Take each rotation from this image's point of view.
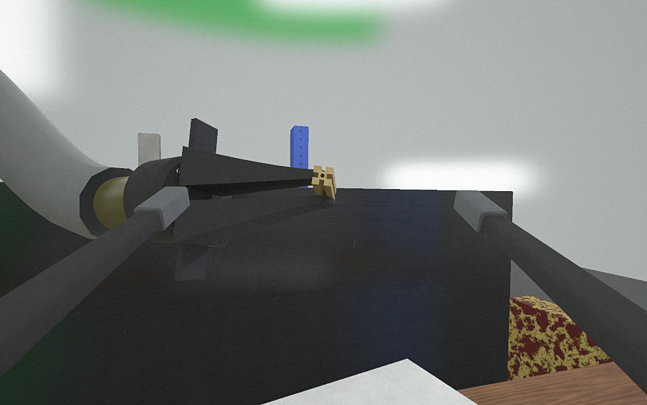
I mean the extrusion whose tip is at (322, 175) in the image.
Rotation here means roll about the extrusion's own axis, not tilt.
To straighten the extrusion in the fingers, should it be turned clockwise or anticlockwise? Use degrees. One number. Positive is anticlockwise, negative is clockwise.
7

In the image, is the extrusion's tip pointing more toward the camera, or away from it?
Toward

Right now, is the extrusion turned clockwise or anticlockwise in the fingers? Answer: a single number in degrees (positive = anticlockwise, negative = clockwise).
-7
